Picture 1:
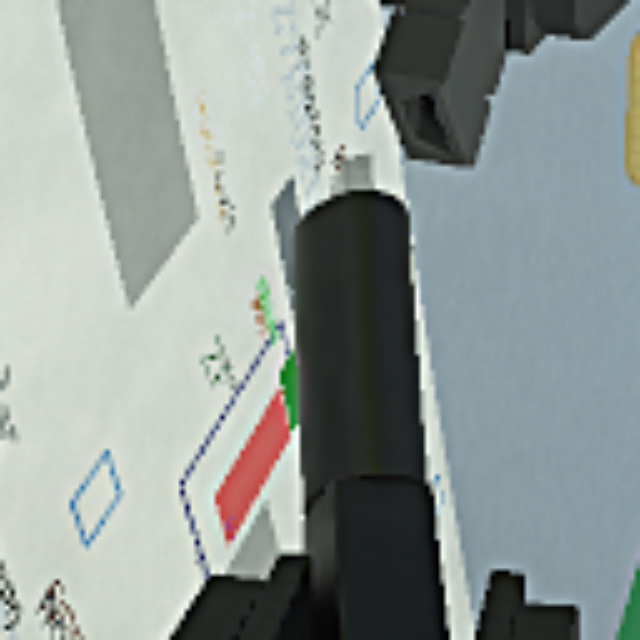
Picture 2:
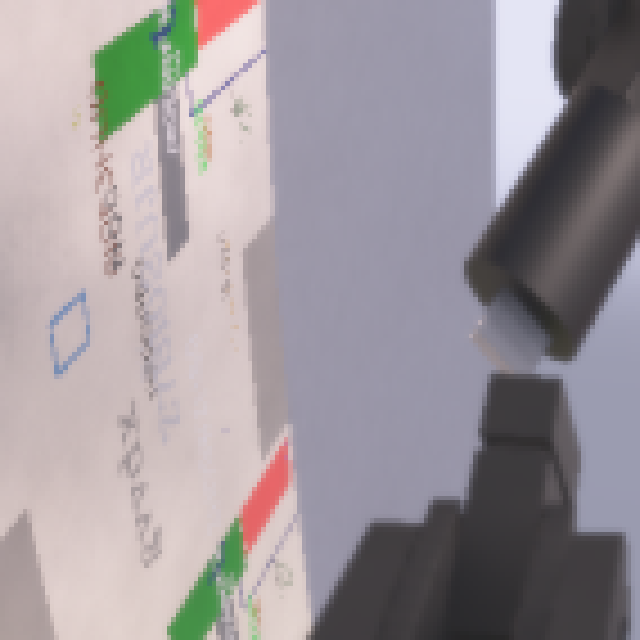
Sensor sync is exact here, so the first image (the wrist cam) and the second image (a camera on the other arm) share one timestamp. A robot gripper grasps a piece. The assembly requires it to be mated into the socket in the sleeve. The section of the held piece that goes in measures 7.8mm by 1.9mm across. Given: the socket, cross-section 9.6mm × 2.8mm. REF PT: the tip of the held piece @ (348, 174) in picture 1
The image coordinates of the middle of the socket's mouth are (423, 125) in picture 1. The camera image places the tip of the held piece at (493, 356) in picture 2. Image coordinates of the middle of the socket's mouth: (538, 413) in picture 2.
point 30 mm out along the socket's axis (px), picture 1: (311, 489)
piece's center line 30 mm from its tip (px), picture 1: (369, 558)
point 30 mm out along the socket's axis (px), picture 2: (585, 140)
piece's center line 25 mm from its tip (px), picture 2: (618, 144)
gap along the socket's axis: 5.3 mm
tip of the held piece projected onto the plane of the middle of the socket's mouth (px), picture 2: (483, 409)
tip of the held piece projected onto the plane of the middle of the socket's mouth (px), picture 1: (367, 116)
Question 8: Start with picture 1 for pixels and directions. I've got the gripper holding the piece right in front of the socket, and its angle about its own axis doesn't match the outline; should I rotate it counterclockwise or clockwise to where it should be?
Rotate it 26° counterclockwise.
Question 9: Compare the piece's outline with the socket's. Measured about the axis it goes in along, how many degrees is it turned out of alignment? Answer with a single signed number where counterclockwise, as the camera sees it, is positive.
-26 degrees
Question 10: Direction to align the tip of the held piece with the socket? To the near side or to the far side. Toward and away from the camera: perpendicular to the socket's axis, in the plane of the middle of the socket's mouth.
near side
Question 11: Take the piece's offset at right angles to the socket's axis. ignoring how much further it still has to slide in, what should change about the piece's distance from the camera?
make it closer
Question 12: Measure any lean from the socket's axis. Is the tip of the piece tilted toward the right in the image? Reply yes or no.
no
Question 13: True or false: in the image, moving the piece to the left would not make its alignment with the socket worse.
False
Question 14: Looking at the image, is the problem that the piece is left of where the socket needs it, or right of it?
It's left of it.
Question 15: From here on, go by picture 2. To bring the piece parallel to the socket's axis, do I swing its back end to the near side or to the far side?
far side
